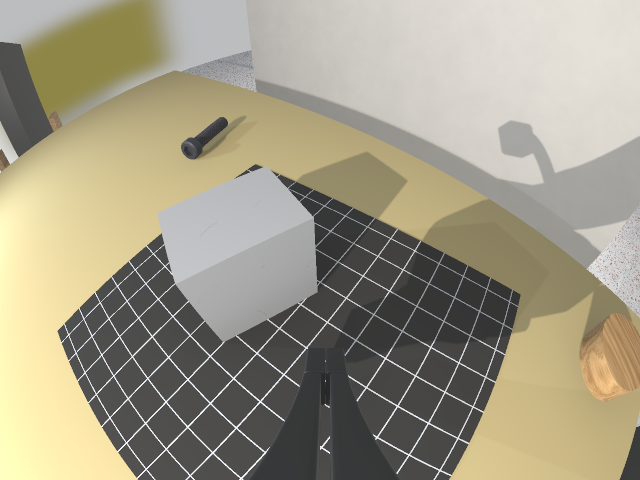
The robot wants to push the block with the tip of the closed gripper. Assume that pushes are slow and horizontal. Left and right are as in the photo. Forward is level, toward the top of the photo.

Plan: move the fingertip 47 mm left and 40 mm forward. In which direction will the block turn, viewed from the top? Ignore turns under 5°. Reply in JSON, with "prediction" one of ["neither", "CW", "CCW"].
{"prediction": "CW"}

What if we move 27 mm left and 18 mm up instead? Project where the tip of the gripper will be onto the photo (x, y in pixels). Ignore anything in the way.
(265, 353)

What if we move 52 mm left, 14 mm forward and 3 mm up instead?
(227, 334)

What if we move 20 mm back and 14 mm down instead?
(325, 405)
